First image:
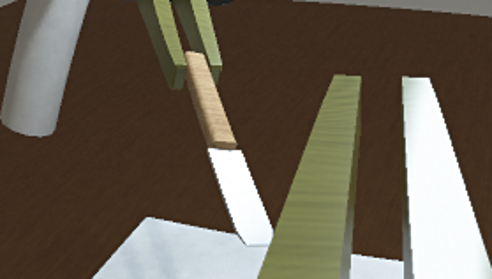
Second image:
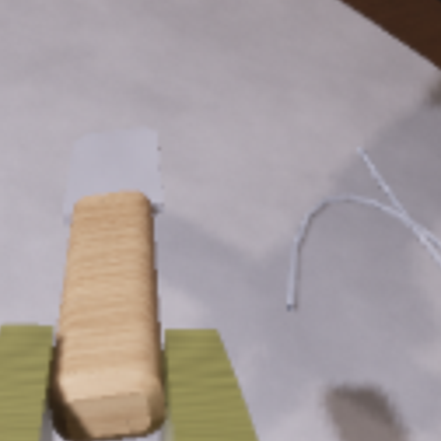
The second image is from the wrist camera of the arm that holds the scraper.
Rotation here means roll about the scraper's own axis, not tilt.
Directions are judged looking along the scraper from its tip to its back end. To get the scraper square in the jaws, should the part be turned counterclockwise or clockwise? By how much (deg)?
counterclockwise, 9.5°

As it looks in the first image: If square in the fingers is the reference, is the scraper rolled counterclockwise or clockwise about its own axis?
clockwise
